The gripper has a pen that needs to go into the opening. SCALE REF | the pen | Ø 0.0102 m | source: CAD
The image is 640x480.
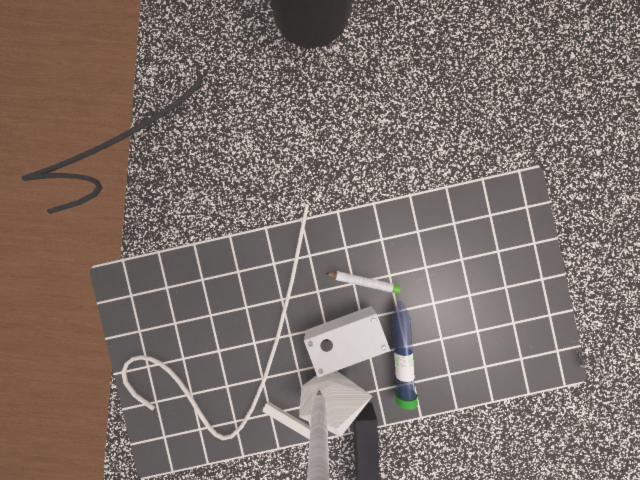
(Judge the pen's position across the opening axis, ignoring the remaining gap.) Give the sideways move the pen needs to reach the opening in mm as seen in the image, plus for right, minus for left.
+7 mm

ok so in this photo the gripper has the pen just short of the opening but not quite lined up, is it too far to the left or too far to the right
too far to the left

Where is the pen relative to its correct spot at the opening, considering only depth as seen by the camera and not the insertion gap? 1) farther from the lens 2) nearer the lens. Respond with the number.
2
